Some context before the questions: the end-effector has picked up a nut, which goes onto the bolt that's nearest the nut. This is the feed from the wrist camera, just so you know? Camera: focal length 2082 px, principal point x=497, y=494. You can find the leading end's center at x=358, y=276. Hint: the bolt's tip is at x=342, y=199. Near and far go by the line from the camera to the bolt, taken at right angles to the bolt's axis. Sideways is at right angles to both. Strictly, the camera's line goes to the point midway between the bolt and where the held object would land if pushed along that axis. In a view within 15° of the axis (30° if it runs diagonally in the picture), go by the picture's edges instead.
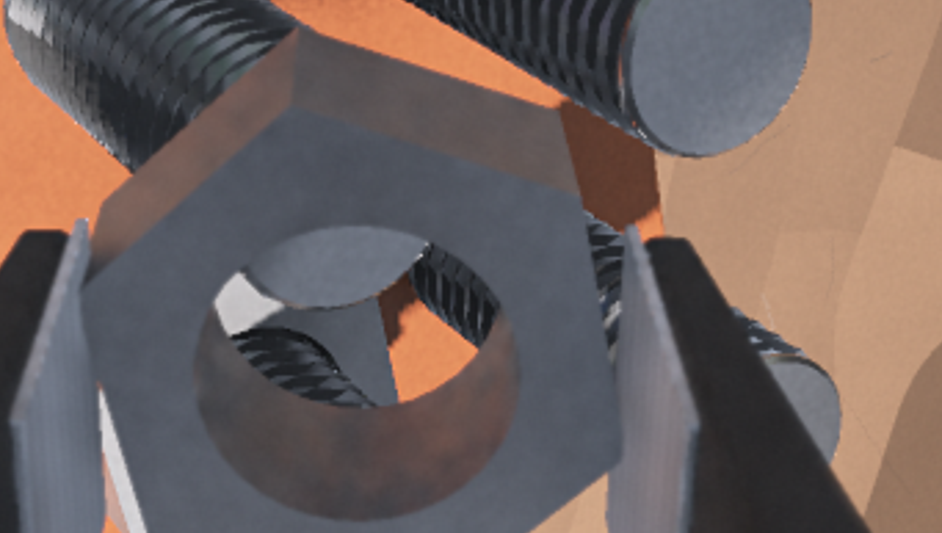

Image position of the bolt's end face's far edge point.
x=415, y=259
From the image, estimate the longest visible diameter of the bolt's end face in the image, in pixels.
233 px
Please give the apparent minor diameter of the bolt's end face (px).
197 px
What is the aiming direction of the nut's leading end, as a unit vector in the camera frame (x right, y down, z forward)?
[-0.06, -0.48, 0.88]
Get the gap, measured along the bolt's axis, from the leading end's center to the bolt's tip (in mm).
12 mm
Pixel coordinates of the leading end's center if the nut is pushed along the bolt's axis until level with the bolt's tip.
x=271, y=203
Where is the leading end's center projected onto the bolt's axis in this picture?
x=432, y=270
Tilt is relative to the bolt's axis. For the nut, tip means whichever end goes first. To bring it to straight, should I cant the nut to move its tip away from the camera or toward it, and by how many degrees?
Tip toward the camera, 20°
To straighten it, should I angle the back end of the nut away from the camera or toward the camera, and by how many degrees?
Away from the camera, 20 degrees
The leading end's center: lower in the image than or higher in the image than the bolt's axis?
lower
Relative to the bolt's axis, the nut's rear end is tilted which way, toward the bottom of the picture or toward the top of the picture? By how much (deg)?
down, 17°
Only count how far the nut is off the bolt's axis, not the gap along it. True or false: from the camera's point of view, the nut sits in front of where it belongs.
True
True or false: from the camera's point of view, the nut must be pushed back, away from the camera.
True
